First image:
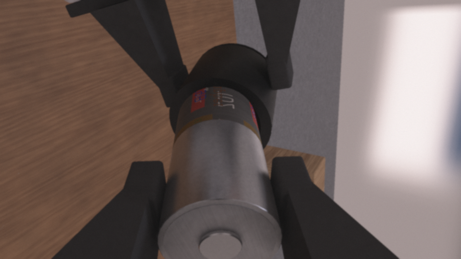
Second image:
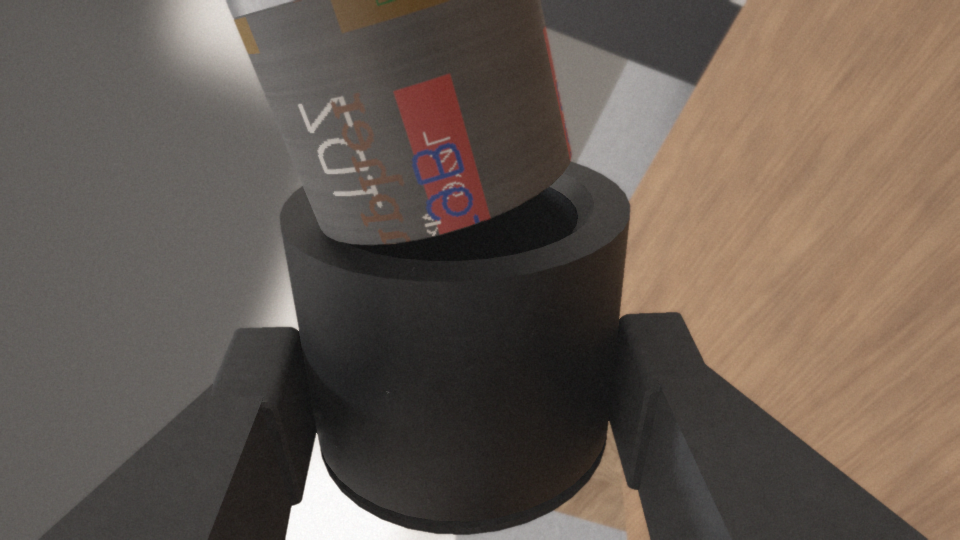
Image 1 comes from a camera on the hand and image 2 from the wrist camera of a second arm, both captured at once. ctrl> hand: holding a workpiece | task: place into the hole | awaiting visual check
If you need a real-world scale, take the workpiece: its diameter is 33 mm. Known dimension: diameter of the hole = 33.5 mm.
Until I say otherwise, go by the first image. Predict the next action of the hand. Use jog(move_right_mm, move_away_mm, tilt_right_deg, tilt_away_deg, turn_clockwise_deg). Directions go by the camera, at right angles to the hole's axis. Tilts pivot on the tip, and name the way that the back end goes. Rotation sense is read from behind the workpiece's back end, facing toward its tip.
jog(1.6, 4.7, -12, 7, 0)
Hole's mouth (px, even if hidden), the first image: (219, 125)
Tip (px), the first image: (216, 120)
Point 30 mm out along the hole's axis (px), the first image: (201, 171)
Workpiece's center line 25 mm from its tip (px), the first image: (217, 157)
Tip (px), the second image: (444, 184)
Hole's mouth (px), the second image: (456, 198)
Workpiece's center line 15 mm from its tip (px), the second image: (408, 67)
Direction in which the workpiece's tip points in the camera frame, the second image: [0.26, 0.86, 0.45]
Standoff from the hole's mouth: 4 mm
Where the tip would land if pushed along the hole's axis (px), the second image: (446, 212)
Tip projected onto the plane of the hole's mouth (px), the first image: (218, 115)
